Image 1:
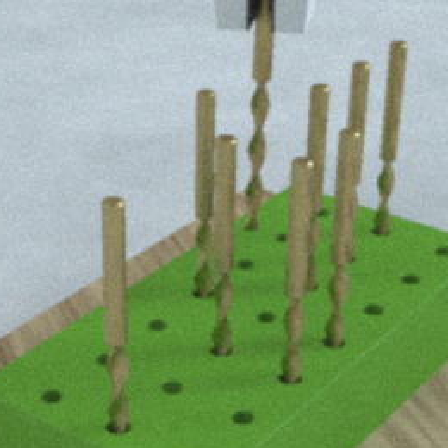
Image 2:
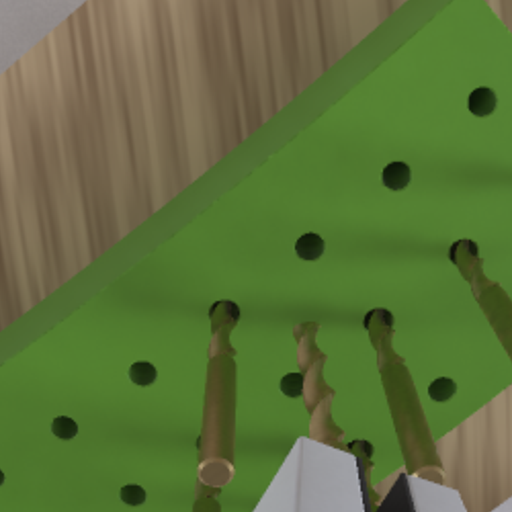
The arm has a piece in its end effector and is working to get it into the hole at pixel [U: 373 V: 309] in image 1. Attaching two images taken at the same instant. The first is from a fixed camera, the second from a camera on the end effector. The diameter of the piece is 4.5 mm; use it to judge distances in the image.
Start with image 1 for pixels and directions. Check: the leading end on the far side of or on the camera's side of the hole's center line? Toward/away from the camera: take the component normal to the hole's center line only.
far side
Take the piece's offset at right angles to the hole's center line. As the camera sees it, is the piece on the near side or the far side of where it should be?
the far side
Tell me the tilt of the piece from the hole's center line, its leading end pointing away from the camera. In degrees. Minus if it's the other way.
0
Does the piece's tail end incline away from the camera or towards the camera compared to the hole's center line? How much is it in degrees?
0°
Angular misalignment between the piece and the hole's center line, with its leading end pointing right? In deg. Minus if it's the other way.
-1
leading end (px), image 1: x=251, y=229
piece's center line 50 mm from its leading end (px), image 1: x=264, y=31
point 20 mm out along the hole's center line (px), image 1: x=380, y=235
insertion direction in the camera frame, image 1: [0.00, 0.86, 0.51]
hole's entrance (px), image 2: x=441, y=390
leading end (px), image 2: x=306, y=327
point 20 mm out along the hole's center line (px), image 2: x=463, y=444
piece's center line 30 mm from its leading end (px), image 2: x=324, y=420
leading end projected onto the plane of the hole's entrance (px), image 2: x=301, y=293
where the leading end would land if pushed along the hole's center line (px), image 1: x=249, y=280
